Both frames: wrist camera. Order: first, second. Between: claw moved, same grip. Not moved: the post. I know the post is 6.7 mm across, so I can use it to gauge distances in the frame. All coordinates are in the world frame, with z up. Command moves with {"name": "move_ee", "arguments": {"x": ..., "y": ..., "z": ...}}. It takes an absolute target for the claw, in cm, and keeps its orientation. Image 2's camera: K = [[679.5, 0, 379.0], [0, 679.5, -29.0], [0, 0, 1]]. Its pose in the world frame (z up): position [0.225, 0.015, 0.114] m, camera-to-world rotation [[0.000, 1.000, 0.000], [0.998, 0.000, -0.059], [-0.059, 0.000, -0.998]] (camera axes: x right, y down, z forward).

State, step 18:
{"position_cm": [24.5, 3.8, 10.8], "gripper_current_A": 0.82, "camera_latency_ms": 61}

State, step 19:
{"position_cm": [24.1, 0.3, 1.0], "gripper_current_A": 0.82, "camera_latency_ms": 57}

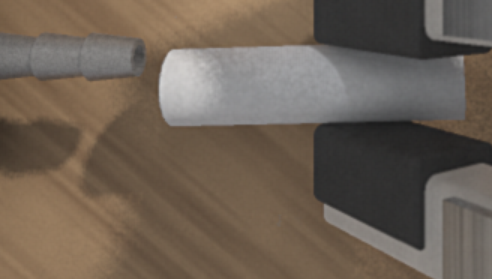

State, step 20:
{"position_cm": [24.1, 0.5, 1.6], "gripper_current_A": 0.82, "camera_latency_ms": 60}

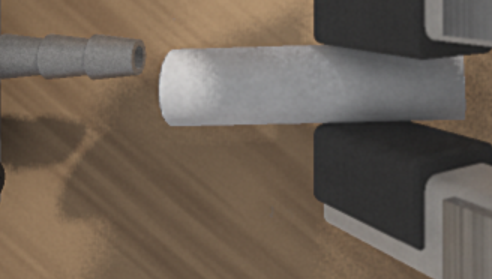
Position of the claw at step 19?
[24.1, 0.3, 1.0]
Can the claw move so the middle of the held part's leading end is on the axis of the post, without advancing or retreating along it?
{"name": "move_ee", "arguments": {"x": 23.7, "y": 0.5, "z": 1.5}}
